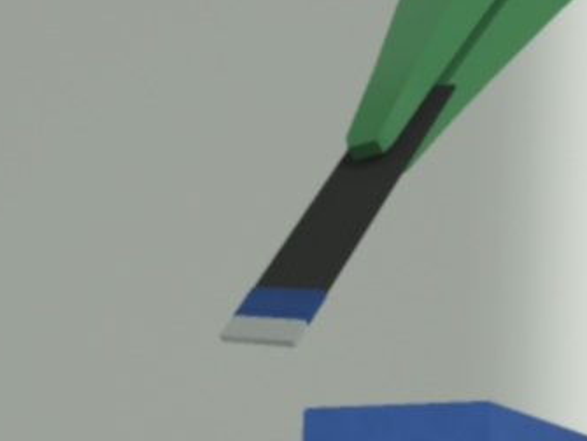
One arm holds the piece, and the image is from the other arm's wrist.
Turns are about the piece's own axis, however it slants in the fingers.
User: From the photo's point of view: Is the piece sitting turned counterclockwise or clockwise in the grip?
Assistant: Clockwise
